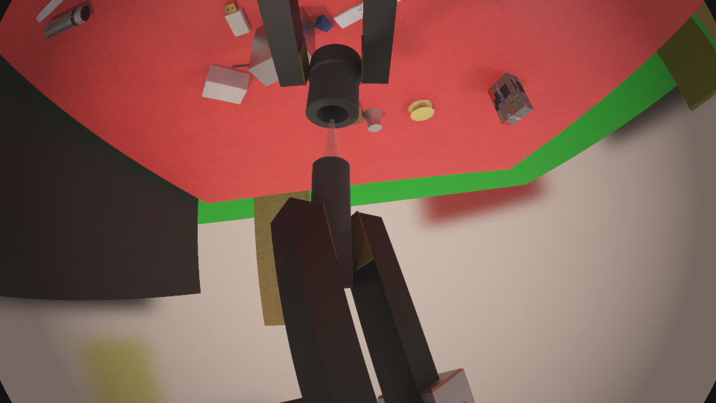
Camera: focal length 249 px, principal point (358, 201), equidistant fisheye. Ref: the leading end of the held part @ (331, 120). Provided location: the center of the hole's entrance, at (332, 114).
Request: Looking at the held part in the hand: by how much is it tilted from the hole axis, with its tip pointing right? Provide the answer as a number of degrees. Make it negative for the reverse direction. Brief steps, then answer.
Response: Tip at (331, 120)
50 mm back along its center line: (330, 219)
If it were straight, that would be at (327, 220)
The difference has a component of 3.2 px right
At about 2.4 px/mm, that's 3.2 / 2.4 = 1.3 mm
Its back end leans asin(1.3 / 50) = 1° that way, so its tip points left
=> -1
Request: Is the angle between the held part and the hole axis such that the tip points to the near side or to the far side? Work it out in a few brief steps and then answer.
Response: Tip at (331, 120)
50 mm back along its center line: (330, 219)
If it were straight, that would be at (327, 220)
The difference has a component of 1.1 px to the near side
At about 0.47 px/mm, that's 1.1 / 0.47 = 2.3 mm
Its back end leans asin(2.3 / 50) = 3° that way, so its tip points to the far side
=> Far side
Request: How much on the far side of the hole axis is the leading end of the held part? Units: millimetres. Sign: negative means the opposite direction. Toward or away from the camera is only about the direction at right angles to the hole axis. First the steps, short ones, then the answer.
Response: Tip at (331, 120), hole at (332, 114)
Gap along the axis ≈ 6.5 mm
Pushed straight in, it lands at (332, 109)
Its miss has a component of 5.2 px to the near side
Scale that way ≈ 1.13 px/mm
Offset = 5.2 / 1.13 = 4.6 mm
=> -4.6
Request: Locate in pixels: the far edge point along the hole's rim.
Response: (331, 123)
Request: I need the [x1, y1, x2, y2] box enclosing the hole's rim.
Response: [316, 105, 348, 123]
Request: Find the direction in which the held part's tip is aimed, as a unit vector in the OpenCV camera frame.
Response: [-0.03, -0.95, 0.31]
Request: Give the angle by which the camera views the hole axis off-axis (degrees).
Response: 55
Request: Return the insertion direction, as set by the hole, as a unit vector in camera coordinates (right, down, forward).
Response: [0.00, -0.96, 0.27]
